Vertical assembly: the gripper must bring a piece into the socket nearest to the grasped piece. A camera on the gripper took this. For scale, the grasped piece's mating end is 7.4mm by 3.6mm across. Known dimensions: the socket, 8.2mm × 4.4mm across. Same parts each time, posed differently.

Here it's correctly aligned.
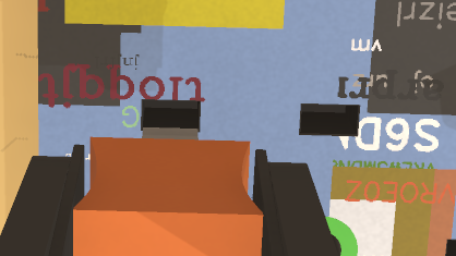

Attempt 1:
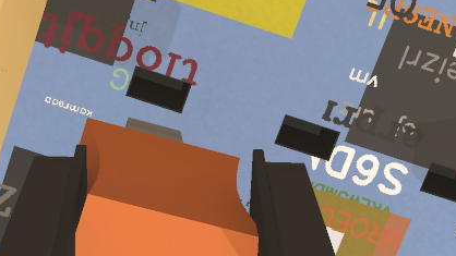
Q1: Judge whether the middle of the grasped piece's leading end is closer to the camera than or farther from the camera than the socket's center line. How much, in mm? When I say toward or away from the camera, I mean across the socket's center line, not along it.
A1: 2.8 mm farther
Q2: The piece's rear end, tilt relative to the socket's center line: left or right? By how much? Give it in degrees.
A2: 5° right
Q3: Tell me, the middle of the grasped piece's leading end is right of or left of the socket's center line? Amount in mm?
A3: 0.6 mm left
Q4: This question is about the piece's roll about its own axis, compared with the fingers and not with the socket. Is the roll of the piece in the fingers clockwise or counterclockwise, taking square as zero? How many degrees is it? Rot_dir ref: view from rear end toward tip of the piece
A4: 16° clockwise
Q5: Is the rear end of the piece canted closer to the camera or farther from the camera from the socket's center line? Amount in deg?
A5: 1° farther
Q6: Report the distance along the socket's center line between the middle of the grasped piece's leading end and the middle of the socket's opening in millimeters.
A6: 12.2 mm

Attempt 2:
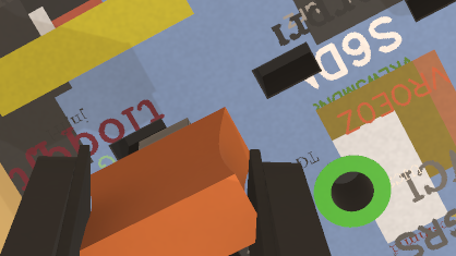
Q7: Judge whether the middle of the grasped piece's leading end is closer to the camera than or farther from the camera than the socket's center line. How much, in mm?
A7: 3.6 mm closer
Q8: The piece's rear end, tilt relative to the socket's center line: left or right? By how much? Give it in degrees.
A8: 0°
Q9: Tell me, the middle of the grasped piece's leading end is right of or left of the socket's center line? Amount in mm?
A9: 3.7 mm right
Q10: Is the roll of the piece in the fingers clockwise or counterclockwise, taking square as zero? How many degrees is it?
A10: 30° counterclockwise
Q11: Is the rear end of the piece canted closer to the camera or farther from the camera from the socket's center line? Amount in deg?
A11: 0°
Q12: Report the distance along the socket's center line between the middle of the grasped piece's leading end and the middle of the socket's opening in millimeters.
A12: 7.1 mm
